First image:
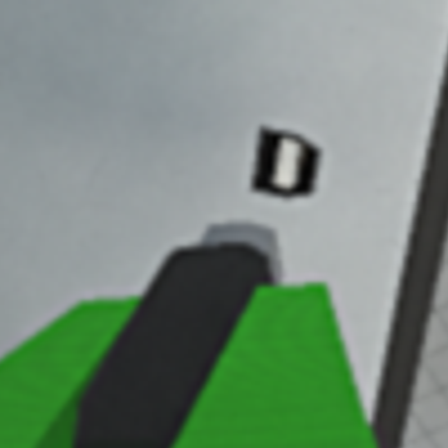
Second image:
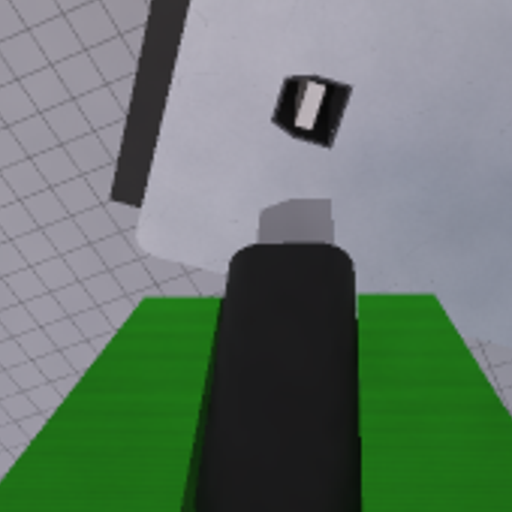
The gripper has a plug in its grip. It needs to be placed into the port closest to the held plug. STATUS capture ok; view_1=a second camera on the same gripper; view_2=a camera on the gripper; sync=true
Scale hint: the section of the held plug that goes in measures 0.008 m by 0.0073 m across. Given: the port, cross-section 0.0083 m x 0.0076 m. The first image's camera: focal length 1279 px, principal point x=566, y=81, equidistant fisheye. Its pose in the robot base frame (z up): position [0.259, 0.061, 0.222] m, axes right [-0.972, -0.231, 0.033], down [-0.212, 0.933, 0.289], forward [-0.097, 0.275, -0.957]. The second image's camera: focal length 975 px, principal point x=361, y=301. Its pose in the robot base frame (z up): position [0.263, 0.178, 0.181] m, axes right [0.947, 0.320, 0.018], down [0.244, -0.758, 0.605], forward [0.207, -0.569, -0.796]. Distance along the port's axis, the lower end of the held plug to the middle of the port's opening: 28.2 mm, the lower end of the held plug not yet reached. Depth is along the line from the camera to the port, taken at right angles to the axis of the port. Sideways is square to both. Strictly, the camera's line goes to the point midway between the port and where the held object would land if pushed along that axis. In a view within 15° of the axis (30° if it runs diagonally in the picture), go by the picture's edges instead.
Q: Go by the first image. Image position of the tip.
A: x=248, y=253
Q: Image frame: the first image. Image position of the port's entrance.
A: x=286, y=165
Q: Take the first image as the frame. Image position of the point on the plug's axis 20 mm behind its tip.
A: x=207, y=340
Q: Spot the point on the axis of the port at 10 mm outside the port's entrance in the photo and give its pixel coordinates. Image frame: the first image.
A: x=272, y=194
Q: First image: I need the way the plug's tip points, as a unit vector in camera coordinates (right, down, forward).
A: [-0.03, -0.29, 0.96]
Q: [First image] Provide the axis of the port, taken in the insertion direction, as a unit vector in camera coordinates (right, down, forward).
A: [-0.03, -0.29, 0.96]
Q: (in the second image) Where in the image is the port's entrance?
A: x=310, y=108
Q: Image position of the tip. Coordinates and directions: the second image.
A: x=297, y=231
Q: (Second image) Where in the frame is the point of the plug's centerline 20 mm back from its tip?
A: x=290, y=355
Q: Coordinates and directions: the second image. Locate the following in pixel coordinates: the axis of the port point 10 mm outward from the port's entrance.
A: x=308, y=146
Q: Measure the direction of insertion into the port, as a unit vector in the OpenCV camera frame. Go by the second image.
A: [-0.02, -0.60, 0.80]
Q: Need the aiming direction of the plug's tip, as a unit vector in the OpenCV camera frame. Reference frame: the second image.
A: [-0.02, -0.60, 0.80]
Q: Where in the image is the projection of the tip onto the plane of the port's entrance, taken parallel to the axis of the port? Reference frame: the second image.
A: x=304, y=109
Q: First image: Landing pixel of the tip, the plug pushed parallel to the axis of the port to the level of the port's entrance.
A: x=291, y=164
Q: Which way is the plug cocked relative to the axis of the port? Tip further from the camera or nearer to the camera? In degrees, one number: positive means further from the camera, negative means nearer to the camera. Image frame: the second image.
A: 0
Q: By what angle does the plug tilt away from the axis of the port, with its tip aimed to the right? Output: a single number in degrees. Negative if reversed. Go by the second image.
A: 0
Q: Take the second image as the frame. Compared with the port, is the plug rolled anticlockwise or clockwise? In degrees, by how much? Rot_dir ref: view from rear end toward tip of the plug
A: anticlockwise, 19°
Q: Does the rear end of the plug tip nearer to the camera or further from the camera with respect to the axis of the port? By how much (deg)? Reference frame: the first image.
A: 0°
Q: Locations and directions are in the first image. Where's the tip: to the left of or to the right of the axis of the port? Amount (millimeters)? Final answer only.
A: 0 mm
